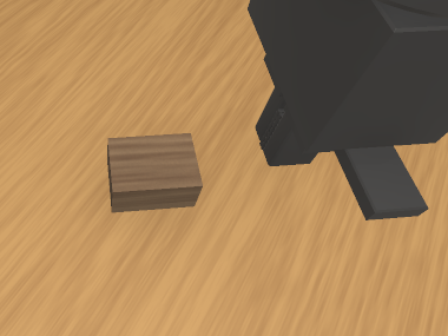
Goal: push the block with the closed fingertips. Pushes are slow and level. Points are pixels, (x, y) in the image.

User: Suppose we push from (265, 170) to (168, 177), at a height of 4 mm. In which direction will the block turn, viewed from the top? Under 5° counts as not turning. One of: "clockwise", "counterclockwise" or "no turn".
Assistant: no turn
